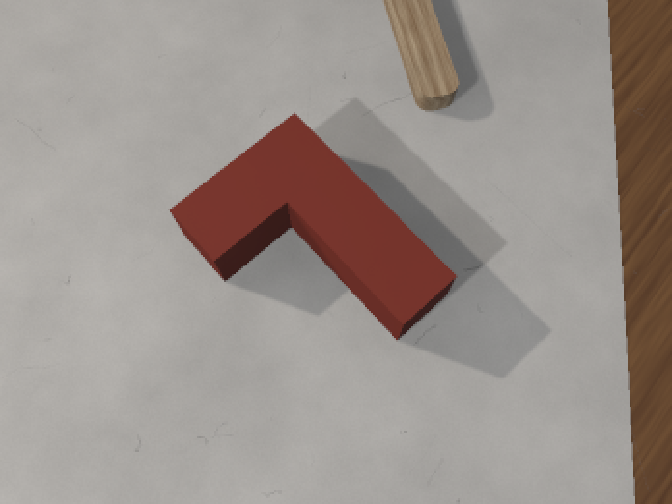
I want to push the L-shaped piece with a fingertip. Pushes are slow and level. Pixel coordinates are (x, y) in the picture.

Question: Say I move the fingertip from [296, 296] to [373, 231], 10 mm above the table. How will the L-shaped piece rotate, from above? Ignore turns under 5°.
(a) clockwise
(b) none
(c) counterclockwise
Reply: c
